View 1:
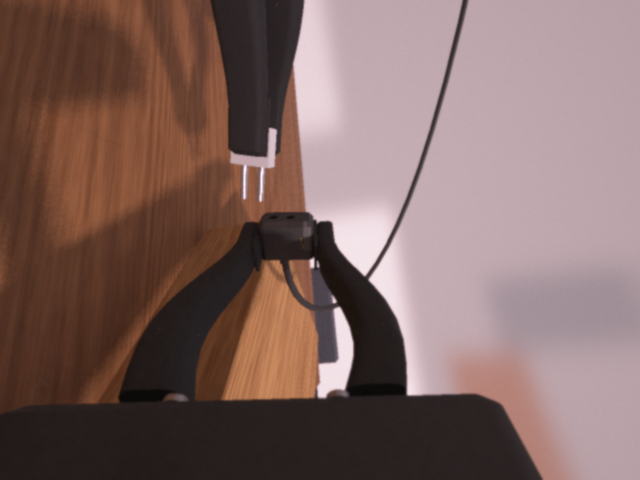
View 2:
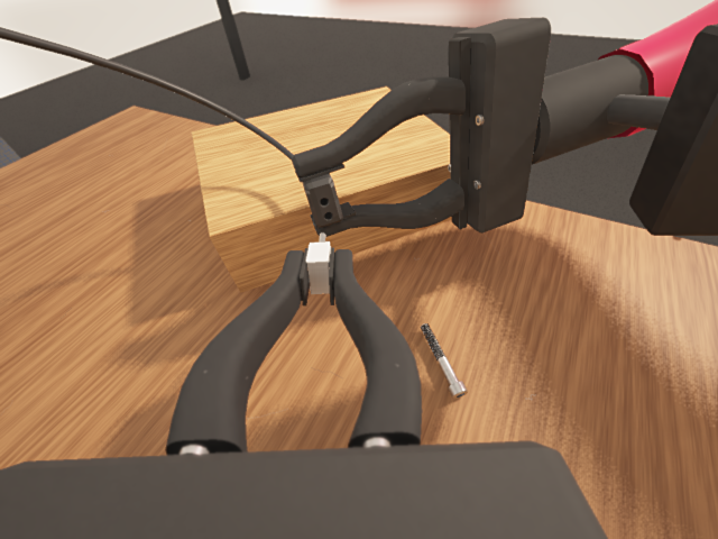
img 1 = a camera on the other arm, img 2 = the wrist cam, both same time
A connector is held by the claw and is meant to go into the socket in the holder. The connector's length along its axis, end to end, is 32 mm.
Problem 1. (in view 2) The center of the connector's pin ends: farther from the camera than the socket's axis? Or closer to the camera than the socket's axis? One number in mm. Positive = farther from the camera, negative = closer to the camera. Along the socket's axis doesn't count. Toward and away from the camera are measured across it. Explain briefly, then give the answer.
View 2: tip at [323, 242], socket at [326, 209]
View 1: tip at [251, 199], socket at [281, 216]
Let g be the gap along the axis, d the offset away from view 2's camera, and s the offset to the right in view 2
s ≈ -6.7 mm
In view 2 it looks 14.9 mm out along the axis: 0.46 g + 0.89 d + 0.04 s = 14.9
In view 1 it looks 9.0 mm out along the axis: 0.91 g + 0.04 d - 0.41 s = 9.0
Solving: g = 6.3 mm, d = 13.8 mm
=> +13.8
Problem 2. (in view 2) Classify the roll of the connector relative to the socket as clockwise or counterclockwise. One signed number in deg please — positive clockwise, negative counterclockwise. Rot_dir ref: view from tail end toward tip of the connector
+10
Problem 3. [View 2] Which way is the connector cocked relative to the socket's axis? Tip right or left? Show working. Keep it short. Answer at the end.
Tip at [323, 242]
30 mm back along its center line: [319, 275]
If it were straight, that would be at [334, 279]
The difference has a component of 12.7 px left
At about 2.34 px/mm, that's 12.7 / 2.34 = 5.4 mm
Its tail end leans asin(5.4 / 30) = 10° that way, so its tip points right
=> right
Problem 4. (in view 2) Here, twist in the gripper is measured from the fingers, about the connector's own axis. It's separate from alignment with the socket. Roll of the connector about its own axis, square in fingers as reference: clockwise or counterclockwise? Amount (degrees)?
2° counterclockwise
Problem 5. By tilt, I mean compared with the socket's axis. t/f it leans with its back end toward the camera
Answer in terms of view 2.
true
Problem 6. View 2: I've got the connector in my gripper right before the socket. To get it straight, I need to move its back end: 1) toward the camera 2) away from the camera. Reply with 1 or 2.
2
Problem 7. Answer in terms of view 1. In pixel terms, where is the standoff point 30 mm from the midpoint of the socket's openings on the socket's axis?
[276, 149]
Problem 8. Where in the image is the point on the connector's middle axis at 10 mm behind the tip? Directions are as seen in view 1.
[252, 177]
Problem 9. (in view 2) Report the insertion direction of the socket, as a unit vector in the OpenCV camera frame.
[-0.24, -0.59, 0.77]
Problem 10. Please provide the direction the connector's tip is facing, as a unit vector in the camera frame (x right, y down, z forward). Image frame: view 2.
[-0.04, -0.54, 0.84]
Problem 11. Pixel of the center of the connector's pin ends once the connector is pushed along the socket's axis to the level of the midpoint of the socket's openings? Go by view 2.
[321, 236]
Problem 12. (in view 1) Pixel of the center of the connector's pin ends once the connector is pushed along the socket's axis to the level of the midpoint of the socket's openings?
[253, 211]
